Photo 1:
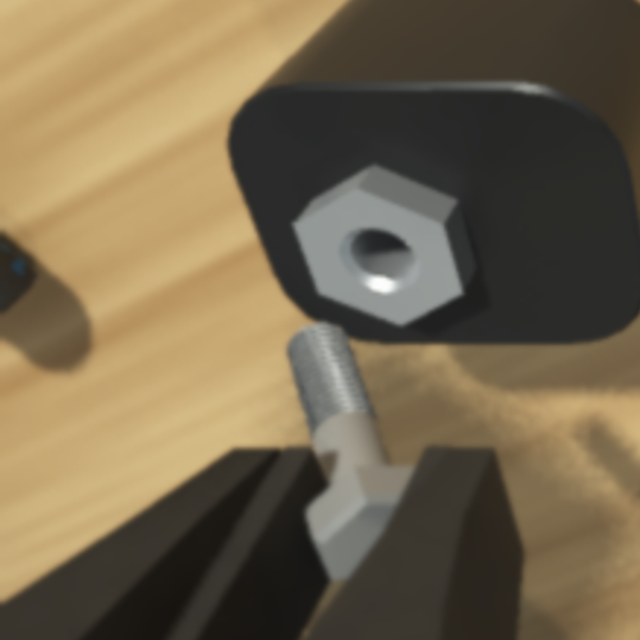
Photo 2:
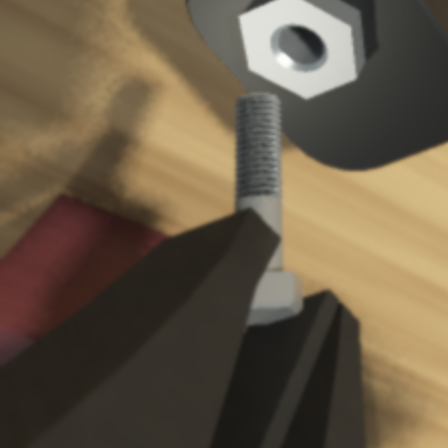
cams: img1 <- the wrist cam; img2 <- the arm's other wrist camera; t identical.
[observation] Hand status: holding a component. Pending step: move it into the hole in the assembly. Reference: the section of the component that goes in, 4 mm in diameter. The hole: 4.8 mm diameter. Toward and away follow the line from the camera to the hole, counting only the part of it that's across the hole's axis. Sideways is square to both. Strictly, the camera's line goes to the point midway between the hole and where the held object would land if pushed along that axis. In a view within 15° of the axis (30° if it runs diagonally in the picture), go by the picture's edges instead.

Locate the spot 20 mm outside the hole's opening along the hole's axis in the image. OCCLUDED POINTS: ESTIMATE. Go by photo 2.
(216, 170)

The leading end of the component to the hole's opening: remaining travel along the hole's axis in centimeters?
1.0 cm

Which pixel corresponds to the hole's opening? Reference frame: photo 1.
(379, 259)

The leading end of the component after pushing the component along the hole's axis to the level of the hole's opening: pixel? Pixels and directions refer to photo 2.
(296, 45)

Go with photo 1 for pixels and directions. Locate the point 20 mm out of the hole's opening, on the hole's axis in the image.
(255, 446)

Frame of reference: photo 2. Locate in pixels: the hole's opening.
(299, 48)

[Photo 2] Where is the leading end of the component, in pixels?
(258, 101)

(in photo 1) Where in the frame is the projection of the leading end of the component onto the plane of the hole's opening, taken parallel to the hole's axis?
(374, 259)

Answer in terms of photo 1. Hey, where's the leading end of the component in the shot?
(317, 345)

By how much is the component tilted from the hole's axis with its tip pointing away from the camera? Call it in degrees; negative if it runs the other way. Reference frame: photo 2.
-17

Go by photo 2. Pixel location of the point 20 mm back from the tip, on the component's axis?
(259, 312)
